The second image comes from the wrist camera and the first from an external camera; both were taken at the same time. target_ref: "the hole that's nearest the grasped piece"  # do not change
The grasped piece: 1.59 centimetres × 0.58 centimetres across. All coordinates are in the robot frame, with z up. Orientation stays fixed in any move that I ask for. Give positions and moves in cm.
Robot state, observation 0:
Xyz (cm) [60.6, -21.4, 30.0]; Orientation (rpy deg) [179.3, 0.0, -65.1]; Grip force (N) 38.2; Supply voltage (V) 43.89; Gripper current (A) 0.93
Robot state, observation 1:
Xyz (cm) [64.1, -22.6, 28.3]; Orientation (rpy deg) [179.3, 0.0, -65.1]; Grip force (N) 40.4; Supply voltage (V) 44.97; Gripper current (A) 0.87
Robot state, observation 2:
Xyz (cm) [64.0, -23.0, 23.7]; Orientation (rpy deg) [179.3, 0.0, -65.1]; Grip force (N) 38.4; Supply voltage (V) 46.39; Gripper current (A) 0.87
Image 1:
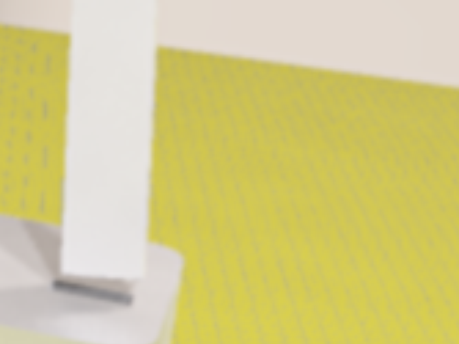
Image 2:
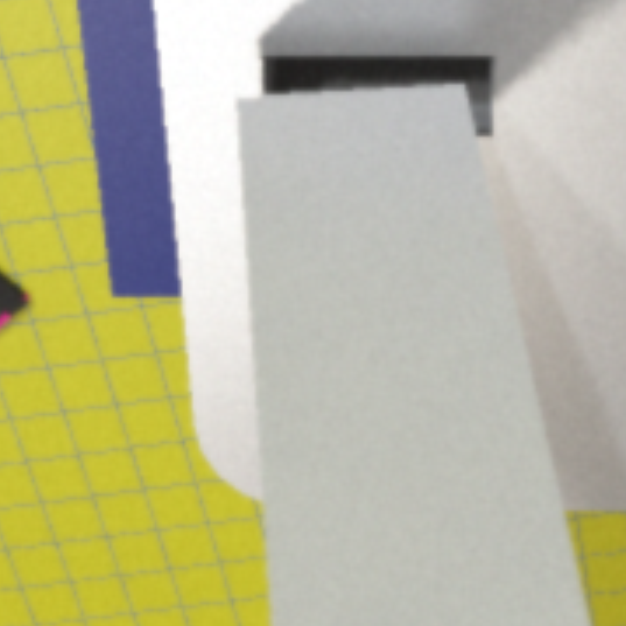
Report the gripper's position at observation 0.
[60.6, -21.4, 30.0]
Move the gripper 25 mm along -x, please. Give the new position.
[61.5, -23.0, 23.7]
